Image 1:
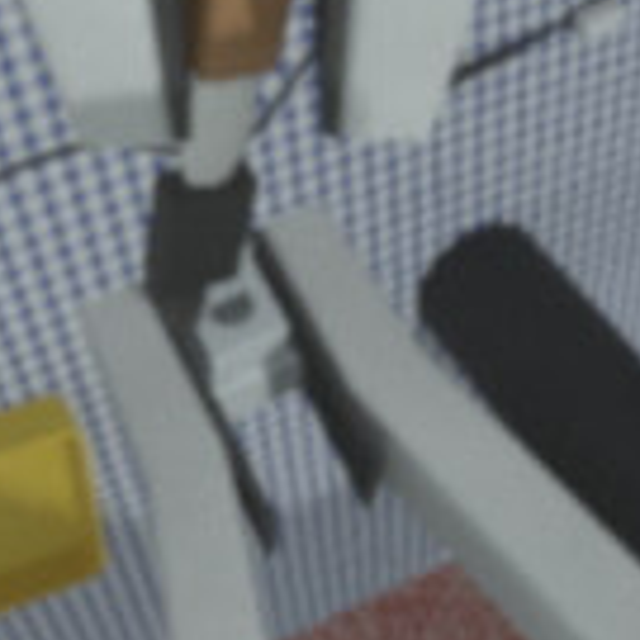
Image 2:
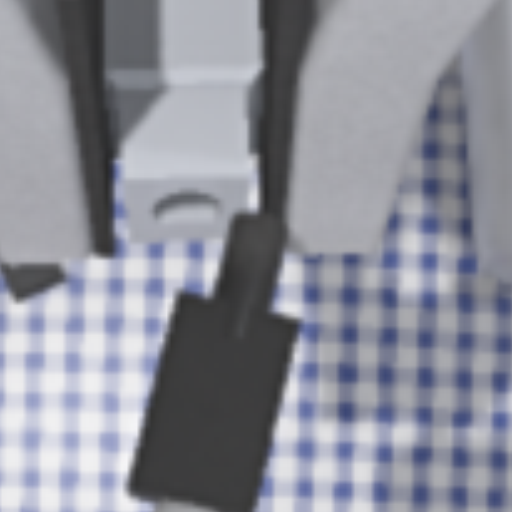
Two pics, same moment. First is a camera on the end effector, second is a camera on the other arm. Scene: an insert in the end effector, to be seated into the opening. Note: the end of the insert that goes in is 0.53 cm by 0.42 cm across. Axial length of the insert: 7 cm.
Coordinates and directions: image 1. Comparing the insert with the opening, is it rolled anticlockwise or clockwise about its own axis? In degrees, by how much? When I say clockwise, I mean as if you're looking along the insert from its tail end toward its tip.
Can't tell exactly from this view: somewhere between 16° clockwise and 13° anticlockwise. I'd look again from closer, or from another side.
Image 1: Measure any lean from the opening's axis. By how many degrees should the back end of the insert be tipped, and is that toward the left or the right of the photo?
12°, toward the left.
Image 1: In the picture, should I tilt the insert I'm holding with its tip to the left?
No
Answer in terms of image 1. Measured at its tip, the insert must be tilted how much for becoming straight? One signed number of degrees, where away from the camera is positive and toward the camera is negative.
+13°
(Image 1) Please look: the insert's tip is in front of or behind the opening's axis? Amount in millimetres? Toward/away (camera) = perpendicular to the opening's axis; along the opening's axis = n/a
1.0 mm in front
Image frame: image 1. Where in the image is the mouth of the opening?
(230, 306)
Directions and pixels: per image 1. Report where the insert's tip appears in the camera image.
(182, 317)
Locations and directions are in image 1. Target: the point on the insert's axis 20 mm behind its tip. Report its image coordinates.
(200, 213)
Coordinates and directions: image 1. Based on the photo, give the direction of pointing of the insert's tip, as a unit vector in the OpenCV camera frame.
[-0.14, 0.48, 0.86]
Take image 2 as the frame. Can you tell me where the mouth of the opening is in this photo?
(187, 210)
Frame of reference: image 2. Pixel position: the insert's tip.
(261, 223)
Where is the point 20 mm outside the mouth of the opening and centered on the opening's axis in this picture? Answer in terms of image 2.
(194, 420)
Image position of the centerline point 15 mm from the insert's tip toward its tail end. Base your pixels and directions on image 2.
(221, 382)
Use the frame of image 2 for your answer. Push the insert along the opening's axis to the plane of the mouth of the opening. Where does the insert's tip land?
(260, 214)
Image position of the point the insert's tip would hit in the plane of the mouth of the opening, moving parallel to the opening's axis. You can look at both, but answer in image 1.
(182, 320)
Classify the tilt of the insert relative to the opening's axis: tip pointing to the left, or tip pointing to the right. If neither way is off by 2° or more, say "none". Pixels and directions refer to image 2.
Right
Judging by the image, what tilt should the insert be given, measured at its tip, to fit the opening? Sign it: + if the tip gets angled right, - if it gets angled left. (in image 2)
-16°
